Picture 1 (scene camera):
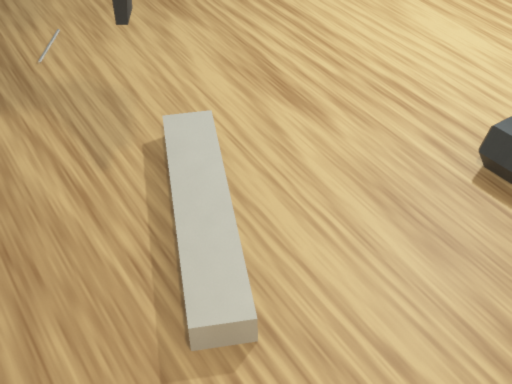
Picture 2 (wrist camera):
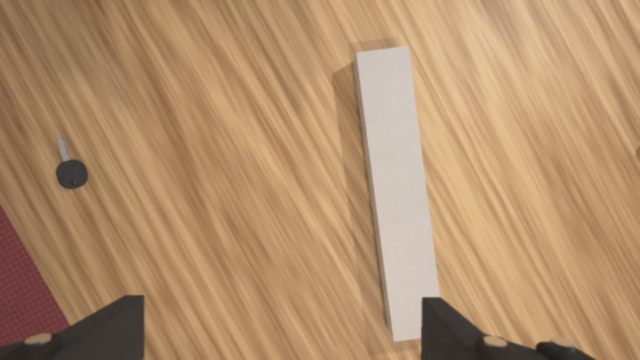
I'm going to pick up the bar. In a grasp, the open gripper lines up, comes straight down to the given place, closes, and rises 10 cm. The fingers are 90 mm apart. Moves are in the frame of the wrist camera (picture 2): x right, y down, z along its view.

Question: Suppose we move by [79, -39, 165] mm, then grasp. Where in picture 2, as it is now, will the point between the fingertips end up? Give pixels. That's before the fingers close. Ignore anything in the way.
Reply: [403, 191]

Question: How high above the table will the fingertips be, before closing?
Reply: 15 mm

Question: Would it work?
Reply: Yes.

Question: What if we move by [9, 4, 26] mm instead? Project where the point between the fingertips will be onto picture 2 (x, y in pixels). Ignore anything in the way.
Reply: [313, 308]

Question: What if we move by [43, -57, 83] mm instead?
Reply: [374, 164]

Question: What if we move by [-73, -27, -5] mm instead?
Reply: [48, 249]

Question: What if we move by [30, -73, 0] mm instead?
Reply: [374, 102]

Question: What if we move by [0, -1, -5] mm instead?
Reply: [281, 331]

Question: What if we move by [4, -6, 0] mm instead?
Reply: [296, 308]

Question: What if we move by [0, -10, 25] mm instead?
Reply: [290, 275]
